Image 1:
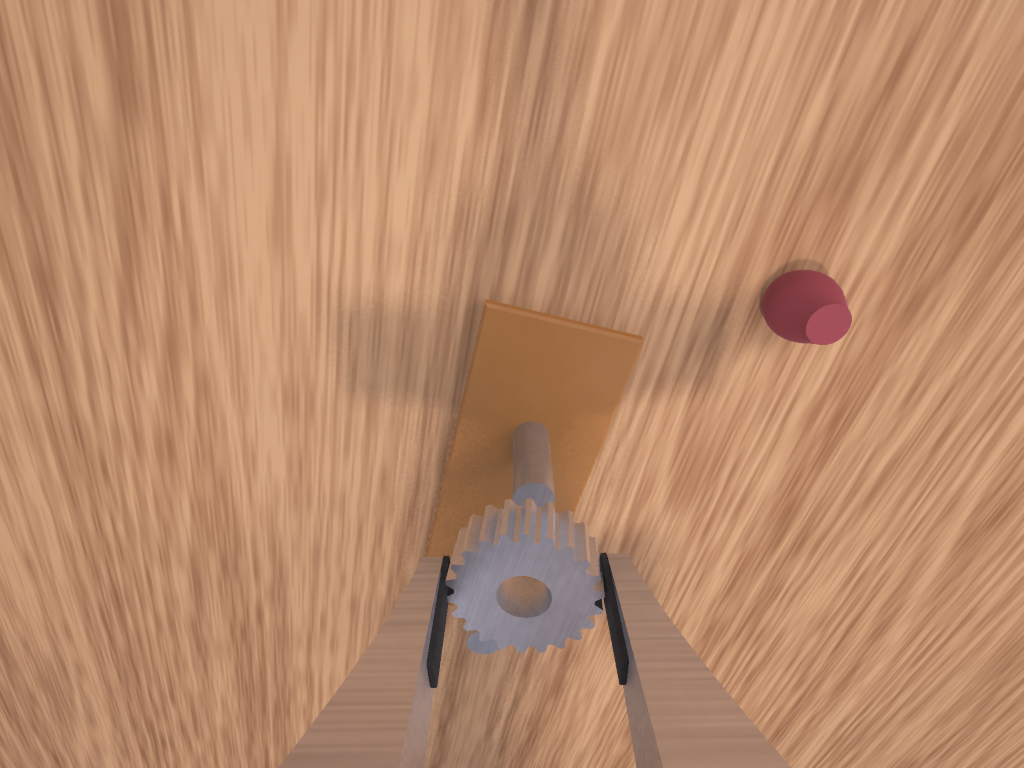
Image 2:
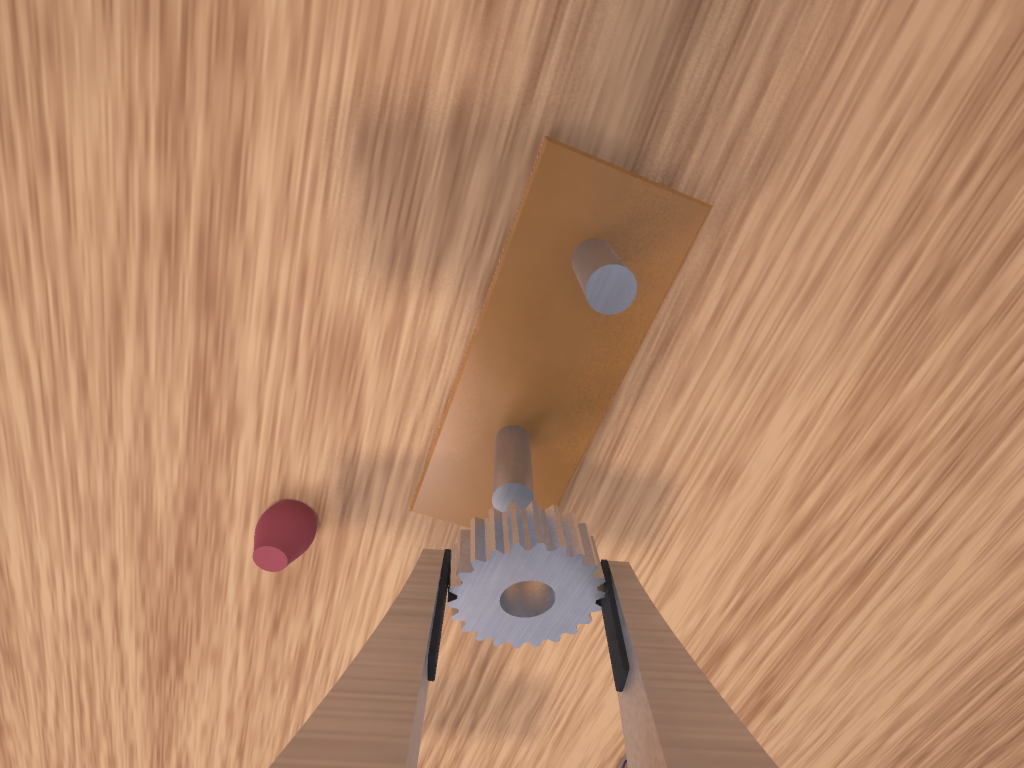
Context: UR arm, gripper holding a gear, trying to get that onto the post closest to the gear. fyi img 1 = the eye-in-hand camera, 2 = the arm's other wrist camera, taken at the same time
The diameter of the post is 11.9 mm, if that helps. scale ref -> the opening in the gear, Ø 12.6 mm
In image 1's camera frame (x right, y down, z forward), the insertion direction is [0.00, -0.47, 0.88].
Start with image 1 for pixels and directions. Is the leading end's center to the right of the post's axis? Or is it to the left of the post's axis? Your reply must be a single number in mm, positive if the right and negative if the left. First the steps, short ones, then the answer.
Leading end at [526, 557], post at [533, 499]
Gap along the axis ≈ 21.2 mm
Pushed straight on, it lands at [525, 499]
Its miss has a component of 8.6 px to the left
Scale that way ≈ 3.56 px/mm
Offset = 8.6 / 3.56 = 2.4 mm
So: -2.4

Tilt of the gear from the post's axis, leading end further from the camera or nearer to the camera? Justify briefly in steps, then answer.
Leading end at [526, 557]
10 mm back along its center line: [524, 589]
If it were straight, that would be at [527, 591]
The difference has a component of 2.2 px nearer to the camera
At about 3.04 px/mm, that's 2.2 / 3.04 = 0.7 mm
Its rear end leans asin(0.7 / 10) = 4° that way, so its leading end points further from the camera
So: further
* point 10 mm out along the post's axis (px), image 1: [535, 525]
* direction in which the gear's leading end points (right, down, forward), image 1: [0.08, -0.41, 0.91]
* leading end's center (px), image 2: [522, 556]
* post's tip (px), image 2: [513, 500]
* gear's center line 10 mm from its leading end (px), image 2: [526, 590]
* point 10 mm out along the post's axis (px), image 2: [513, 524]
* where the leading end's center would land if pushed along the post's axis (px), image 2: [521, 500]
